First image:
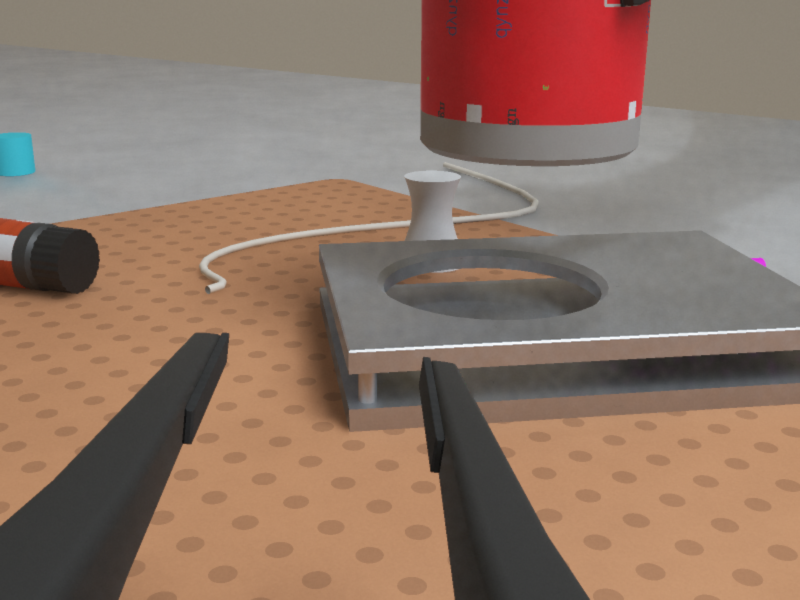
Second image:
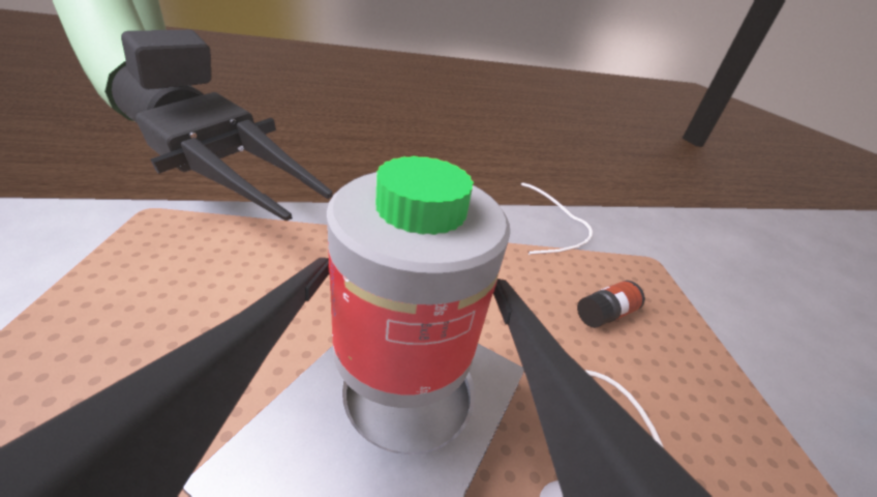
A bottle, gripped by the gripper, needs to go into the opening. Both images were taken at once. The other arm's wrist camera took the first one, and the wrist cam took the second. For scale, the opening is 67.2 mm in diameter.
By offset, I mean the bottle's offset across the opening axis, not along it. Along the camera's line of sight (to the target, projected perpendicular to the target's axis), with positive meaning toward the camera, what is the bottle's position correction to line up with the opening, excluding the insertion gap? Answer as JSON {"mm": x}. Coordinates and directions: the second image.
{"mm": -7.0}
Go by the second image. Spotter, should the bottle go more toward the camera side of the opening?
No
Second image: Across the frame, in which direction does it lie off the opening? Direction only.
left
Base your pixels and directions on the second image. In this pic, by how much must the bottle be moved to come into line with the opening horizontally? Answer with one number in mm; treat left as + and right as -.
-5.6 mm
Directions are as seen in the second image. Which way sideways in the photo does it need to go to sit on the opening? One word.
right
